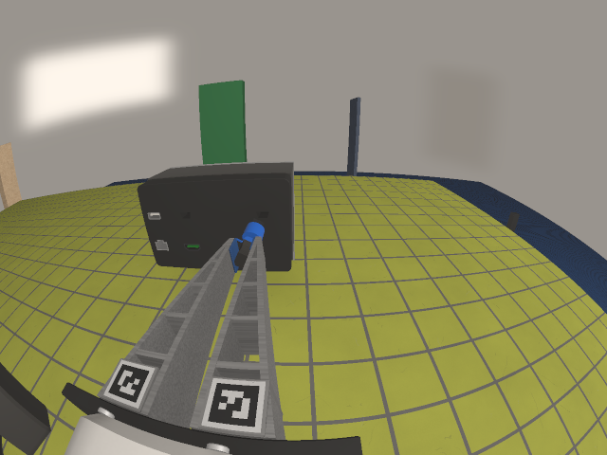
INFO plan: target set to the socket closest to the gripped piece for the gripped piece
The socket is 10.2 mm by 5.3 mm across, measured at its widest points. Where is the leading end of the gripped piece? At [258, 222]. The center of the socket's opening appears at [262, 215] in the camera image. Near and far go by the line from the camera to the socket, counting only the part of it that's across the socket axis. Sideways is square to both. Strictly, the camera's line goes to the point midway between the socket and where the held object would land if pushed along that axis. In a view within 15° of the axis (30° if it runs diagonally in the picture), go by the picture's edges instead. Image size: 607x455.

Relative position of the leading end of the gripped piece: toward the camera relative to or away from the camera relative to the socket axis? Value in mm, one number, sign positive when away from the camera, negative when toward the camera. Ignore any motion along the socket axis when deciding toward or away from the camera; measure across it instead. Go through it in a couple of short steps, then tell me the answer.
Leading end at [258, 222], socket at [262, 215]
Gap along the axis ≈ 5.6 mm
Pushed straight in, it lands at [259, 219]
Its miss has a component of 5.5 px away from the camera
Scale that way ≈ 1.15 px/mm
Offset = 5.5 / 1.15 = 4.8 mm
=> 4.8
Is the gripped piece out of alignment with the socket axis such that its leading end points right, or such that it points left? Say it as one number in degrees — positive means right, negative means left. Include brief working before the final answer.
Leading end at [258, 222]
50 mm back along its center line: [244, 257]
If it were straight, that would be at [244, 257]
The difference has a component of 0.0 px left
At about 1.68 px/mm, that's 0.0 / 1.68 = 0.0 mm
Its rear end leans asin(0.0 / 50) = 0° that way
=> 0
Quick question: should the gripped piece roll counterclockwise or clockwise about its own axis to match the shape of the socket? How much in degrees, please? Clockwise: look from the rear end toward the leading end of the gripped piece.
counterclockwise, 27°
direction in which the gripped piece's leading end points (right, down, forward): [-0.01, -0.43, 0.90]
